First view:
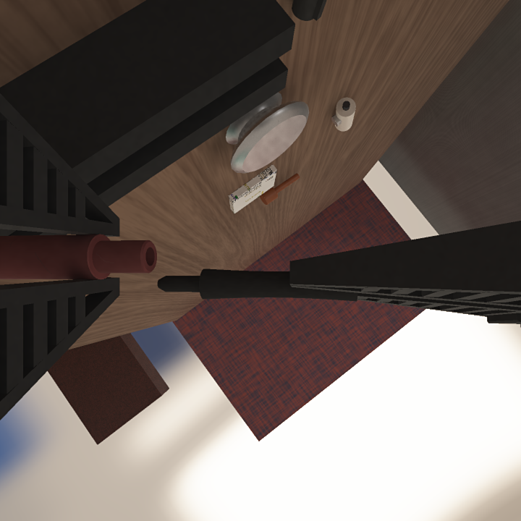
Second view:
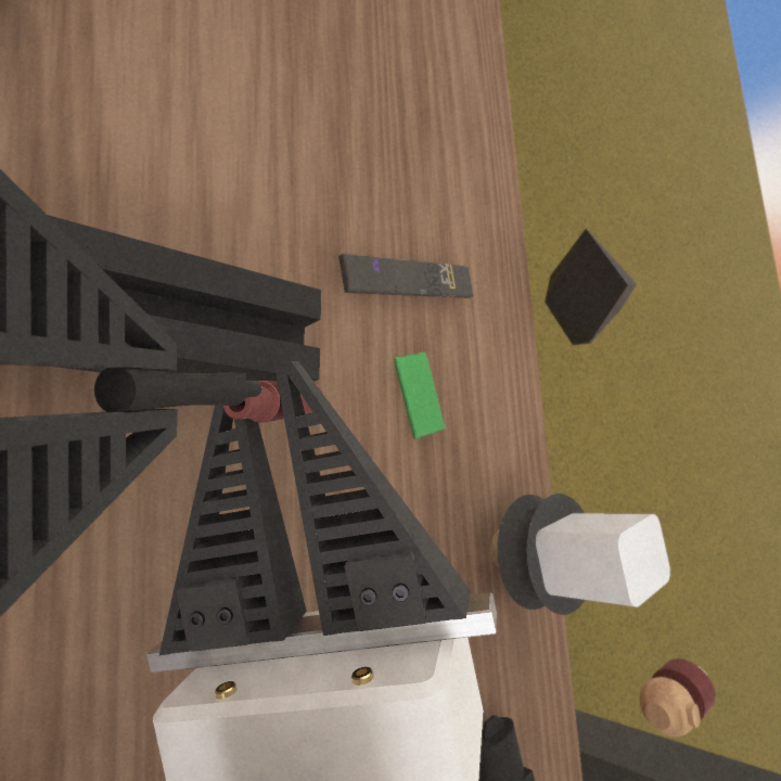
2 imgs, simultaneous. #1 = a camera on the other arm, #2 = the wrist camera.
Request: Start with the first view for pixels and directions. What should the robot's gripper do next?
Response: Shift the held piece 6.3 mm up in the image and 2.3 mm toward the camera. Then push it straight in.
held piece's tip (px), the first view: (159, 283)
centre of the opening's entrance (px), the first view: (150, 256)
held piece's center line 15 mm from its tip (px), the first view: (221, 284)
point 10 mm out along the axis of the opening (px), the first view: (192, 256)
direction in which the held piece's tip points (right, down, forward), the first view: [-0.99, 0.01, 0.15]
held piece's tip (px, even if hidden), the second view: (257, 388)
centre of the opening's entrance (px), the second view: (236, 403)
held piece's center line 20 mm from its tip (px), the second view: (208, 389)
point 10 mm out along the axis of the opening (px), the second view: (213, 404)
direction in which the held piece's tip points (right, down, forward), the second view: [0.20, 0.00, 0.98]
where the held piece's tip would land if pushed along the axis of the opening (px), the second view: (259, 388)
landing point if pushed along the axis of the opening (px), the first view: (154, 283)

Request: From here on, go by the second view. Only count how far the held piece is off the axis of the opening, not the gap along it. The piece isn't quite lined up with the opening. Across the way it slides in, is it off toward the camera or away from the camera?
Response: toward
